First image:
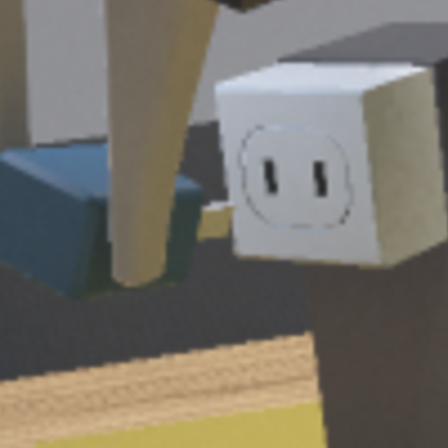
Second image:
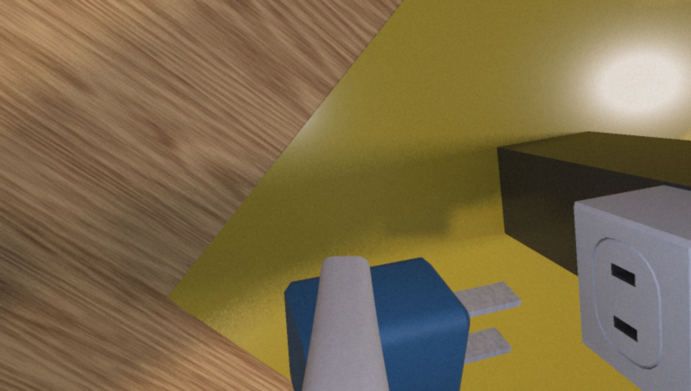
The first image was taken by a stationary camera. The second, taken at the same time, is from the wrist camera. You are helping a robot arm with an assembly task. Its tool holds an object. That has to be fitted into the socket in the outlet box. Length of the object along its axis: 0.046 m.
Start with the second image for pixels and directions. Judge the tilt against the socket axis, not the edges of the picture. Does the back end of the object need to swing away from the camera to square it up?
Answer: Yes
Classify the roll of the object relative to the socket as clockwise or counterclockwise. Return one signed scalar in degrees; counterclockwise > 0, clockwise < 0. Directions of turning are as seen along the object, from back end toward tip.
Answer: -18
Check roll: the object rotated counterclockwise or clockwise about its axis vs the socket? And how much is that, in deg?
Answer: 18° clockwise
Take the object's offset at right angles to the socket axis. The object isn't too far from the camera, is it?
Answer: No, it isn't.
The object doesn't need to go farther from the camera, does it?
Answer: Yes, it does.
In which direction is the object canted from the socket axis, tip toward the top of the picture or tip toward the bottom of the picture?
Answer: up
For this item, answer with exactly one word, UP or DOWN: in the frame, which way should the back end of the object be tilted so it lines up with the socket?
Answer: UP
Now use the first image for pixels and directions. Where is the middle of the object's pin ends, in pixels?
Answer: [206, 207]
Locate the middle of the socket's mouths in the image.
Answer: [295, 178]
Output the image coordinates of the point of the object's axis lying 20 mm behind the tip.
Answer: [134, 215]
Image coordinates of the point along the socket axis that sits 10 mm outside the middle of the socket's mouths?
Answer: [266, 189]
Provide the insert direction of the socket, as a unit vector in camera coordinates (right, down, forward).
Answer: [0.44, -0.28, 0.85]
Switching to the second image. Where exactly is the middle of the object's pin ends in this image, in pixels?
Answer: [508, 316]
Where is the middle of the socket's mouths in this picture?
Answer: [623, 301]
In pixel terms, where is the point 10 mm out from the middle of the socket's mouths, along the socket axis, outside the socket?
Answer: [581, 310]
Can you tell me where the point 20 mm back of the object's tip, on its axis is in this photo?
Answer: [422, 337]
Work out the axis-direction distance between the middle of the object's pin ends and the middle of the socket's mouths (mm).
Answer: 26.5
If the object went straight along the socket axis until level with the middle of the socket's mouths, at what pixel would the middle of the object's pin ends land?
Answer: [624, 292]
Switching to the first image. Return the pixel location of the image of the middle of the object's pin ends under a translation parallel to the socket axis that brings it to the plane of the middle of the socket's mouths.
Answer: [286, 176]
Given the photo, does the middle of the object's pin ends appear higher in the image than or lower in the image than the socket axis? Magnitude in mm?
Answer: 1.0 mm higher
